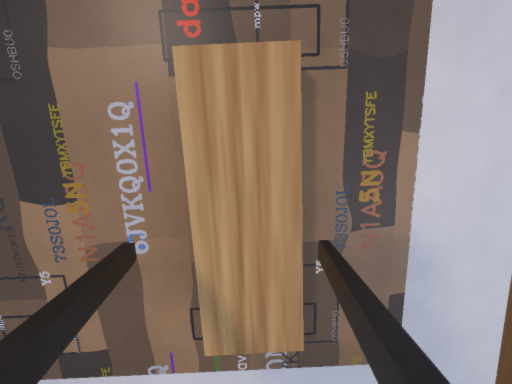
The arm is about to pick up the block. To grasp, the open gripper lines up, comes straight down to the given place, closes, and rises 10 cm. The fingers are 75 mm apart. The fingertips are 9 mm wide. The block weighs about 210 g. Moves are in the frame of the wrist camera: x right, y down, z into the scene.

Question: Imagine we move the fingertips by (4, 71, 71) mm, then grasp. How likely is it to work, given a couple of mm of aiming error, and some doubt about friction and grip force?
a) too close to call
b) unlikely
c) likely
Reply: b

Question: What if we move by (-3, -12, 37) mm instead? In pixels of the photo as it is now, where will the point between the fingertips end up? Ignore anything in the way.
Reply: (229, 212)

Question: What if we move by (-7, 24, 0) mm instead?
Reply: (209, 308)

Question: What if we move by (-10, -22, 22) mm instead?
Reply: (212, 194)

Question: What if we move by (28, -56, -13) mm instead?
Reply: (300, 102)
